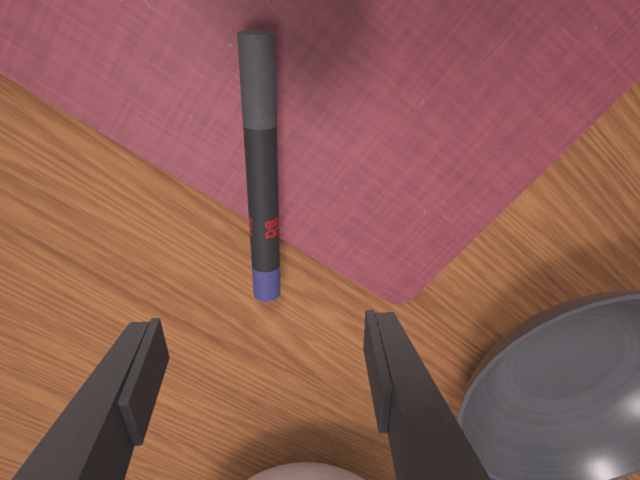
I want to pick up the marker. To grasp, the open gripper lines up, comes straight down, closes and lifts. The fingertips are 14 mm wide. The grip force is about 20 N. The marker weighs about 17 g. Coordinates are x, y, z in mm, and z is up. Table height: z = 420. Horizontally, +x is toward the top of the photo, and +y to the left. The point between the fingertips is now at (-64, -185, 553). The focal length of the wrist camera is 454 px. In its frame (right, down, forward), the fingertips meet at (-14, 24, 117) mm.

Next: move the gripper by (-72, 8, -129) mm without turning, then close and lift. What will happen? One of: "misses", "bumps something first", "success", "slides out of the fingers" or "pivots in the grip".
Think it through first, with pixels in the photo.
Open fingertips: (226, 275) and (313, 272)
Their height above the table: 4 mm
Way in: clear.
The fingers overlap it by 12 mm from their tips.
Width at the pads: 15 mm
Once gripped, the pads press on it head-on.
Weight: about 17 g
Center of mass: (262, 182), 60 mm horizontally from the middle of where it's gripped
The pads can hold that.
Answer: success
